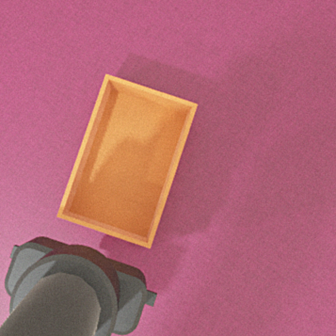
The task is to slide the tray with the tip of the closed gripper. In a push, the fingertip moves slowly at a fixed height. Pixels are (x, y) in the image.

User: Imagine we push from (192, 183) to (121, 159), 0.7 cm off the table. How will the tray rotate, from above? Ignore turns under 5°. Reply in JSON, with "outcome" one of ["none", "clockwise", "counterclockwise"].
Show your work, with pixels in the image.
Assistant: In the image, it goes mostly left.
The center of mass is at (128, 161).
The push's line passes through the center of mass.
Pushing left, through the center of mass, slides it with almost no turn.
Answer: {"outcome": "none"}
